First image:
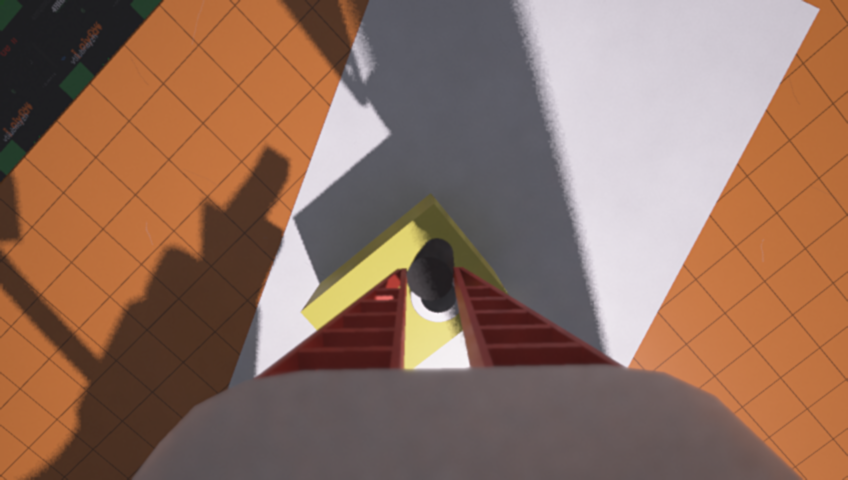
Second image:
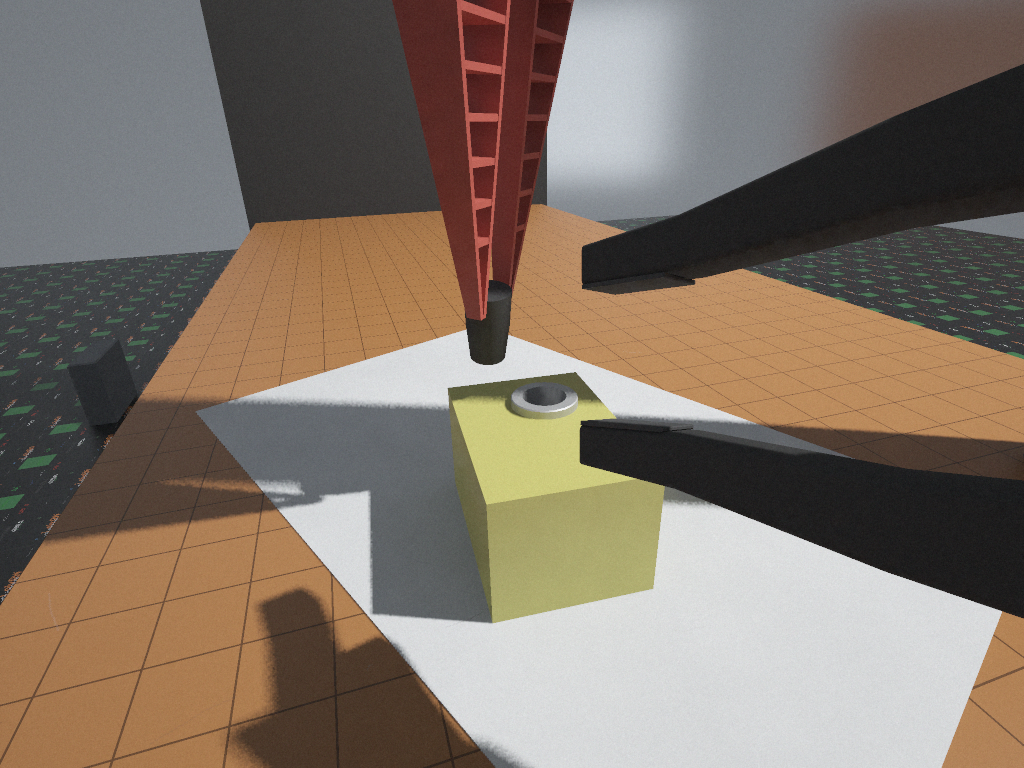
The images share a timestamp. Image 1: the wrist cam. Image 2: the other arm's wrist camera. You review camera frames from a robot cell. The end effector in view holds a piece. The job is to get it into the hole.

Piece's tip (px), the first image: (437, 253)
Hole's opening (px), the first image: (438, 295)
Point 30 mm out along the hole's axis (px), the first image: (441, 319)
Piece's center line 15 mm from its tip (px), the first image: (433, 266)
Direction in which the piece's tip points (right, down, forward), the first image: [0.15, -0.32, 0.94]
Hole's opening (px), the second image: (544, 395)
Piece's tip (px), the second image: (487, 355)
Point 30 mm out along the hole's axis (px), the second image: (544, 320)
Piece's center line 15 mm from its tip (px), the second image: (487, 321)
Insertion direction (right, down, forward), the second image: [0.02, 0.91, 0.42]
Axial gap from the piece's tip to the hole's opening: 13.4 mm
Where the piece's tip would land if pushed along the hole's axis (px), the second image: (489, 387)
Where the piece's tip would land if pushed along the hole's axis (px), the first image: (436, 246)
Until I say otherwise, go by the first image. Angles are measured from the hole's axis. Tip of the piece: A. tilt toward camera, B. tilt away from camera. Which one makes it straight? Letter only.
B
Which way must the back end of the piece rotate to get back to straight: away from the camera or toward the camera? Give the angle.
Toward the camera, 6°
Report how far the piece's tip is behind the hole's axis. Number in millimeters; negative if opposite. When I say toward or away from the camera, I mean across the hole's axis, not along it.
-22.8
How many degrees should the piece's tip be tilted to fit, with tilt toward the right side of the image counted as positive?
-10°
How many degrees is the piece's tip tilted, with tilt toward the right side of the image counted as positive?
10°
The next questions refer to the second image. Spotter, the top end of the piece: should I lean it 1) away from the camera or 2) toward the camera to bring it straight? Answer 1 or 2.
1
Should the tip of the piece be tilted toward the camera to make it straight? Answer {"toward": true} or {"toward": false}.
{"toward": true}
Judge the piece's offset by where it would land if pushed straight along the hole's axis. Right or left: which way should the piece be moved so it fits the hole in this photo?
right
